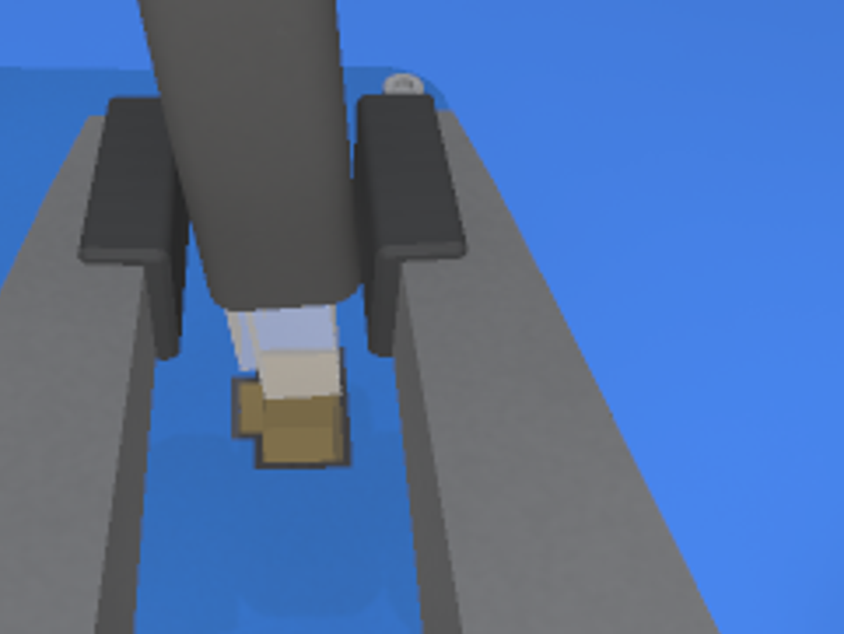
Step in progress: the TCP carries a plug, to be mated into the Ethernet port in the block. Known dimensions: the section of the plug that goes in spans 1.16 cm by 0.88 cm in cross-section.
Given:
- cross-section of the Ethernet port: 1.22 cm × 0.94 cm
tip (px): (301,346)
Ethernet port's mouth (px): (301,407)
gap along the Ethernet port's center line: 6.3 mm
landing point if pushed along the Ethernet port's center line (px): (300,381)
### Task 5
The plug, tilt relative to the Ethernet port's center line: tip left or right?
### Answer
right
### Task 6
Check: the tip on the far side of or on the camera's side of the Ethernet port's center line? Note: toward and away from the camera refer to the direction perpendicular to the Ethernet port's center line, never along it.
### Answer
far side
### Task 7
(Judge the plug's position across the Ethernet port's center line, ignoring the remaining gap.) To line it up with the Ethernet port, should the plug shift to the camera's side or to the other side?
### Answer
the camera's side
